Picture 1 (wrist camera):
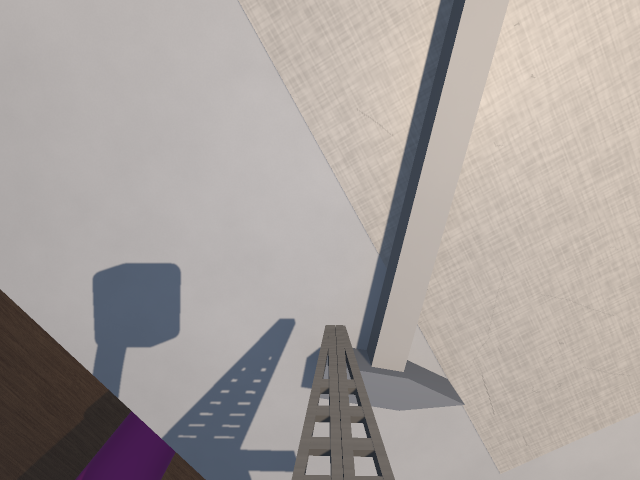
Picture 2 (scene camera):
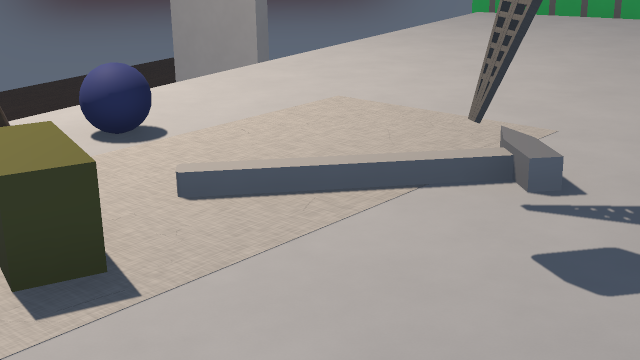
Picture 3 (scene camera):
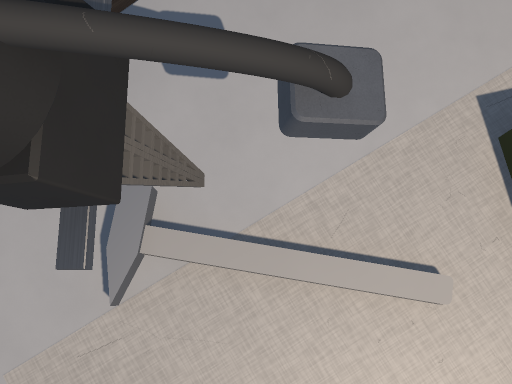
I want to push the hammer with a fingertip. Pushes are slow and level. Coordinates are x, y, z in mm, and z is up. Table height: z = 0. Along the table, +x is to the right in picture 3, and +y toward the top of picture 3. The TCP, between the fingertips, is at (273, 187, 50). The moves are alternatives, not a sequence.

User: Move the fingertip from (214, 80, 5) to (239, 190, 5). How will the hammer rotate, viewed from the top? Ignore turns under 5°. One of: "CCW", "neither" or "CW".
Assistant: CW

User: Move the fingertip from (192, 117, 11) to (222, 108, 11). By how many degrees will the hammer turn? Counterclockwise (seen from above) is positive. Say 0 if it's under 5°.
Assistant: 15

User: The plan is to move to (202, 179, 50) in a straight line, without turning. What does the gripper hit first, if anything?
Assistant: Nothing

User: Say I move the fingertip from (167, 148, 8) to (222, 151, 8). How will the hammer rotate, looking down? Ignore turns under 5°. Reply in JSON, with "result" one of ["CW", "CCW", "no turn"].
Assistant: {"result": "no turn"}

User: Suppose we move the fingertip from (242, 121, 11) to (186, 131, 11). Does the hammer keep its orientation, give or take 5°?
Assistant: No.

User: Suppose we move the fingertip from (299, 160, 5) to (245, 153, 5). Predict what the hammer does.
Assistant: It slides, and turns clockwise by about 15° (seen from above).
